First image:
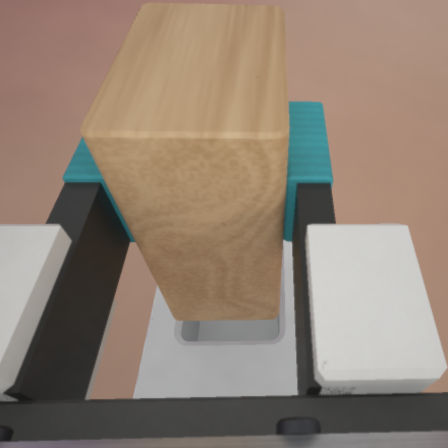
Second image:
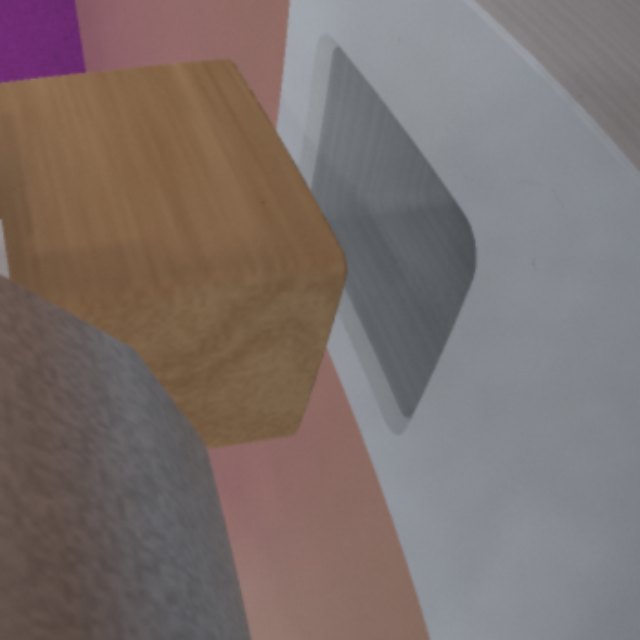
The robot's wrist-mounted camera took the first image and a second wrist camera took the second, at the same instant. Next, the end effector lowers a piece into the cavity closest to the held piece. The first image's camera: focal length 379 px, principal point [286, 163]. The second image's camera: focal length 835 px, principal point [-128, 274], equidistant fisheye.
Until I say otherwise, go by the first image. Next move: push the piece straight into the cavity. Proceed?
Yes. It's lined up and straight, so push it straight in.
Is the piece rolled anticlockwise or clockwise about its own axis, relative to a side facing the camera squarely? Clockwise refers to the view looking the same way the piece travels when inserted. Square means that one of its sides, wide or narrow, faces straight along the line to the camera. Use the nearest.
clockwise
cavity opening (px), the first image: [234, 275]
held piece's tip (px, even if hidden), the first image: [231, 255]
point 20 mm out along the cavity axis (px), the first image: [230, 249]
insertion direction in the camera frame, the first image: [-0.04, 0.67, 0.74]
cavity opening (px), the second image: [366, 226]
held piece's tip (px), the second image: [269, 239]
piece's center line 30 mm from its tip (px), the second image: [59, 264]
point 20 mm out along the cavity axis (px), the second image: [239, 242]
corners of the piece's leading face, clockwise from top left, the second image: [231, 58], [350, 264], [296, 435], [216, 223]
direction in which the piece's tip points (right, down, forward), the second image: [0.98, -0.12, -0.15]
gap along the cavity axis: 15.5 mm
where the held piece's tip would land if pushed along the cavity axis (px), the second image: [366, 226]
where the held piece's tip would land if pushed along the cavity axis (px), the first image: [234, 275]
